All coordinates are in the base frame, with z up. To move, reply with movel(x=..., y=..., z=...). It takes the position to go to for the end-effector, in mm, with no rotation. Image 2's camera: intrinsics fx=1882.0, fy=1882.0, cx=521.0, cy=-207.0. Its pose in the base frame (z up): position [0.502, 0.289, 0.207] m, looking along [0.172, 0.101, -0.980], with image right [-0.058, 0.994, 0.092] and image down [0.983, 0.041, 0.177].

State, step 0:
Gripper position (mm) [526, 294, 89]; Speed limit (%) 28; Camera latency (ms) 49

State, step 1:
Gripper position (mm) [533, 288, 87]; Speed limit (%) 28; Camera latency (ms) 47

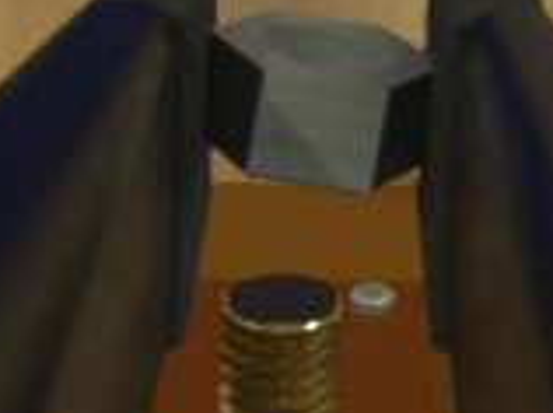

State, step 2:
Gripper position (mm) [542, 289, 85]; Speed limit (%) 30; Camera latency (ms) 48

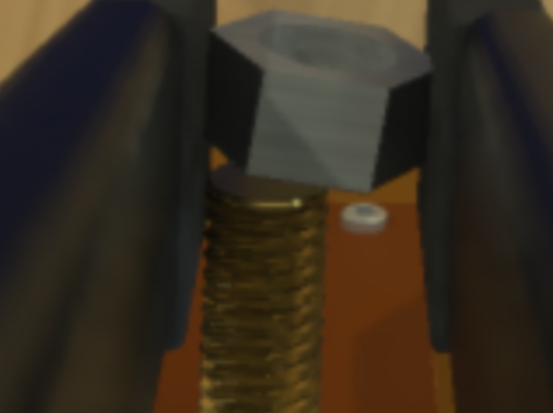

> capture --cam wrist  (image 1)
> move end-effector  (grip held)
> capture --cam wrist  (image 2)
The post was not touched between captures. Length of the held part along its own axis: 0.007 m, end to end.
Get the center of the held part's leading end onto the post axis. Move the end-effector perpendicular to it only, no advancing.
movel(x=542, y=286, z=84)
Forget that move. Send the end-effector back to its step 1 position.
movel(x=533, y=288, z=87)
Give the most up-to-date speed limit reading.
30%
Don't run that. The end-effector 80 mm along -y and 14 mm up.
movel(x=542, y=209, z=99)
